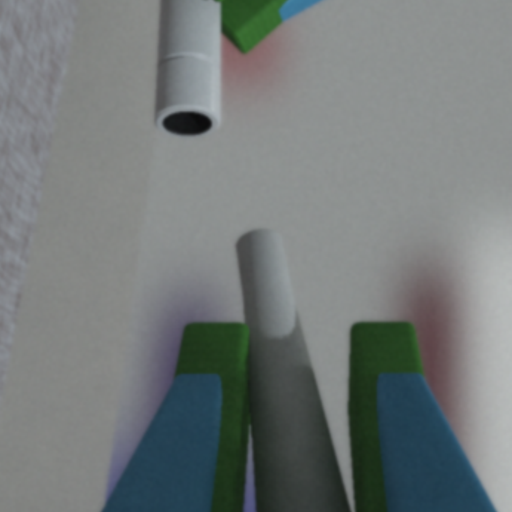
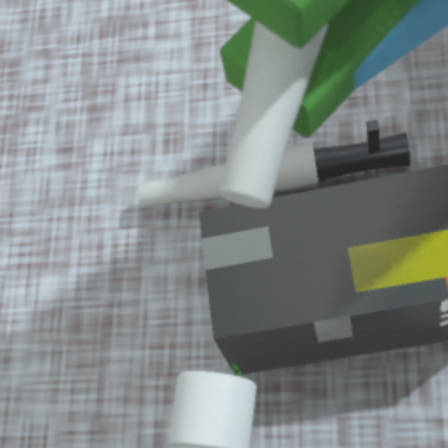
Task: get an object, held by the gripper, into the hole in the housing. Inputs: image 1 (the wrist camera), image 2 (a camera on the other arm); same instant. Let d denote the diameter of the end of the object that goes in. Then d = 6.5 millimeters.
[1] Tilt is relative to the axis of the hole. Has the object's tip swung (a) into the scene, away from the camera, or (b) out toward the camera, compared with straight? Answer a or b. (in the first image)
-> a
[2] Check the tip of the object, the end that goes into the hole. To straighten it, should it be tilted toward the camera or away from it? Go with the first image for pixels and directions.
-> Toward the camera
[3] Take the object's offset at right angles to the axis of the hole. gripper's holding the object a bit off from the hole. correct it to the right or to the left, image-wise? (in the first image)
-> to the left
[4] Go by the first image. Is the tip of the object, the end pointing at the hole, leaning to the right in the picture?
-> No
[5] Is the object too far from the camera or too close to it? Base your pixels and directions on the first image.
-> Too close to the camera, by 2.8 mm.
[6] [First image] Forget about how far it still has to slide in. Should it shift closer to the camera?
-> No
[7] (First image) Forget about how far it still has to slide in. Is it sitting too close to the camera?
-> Yes
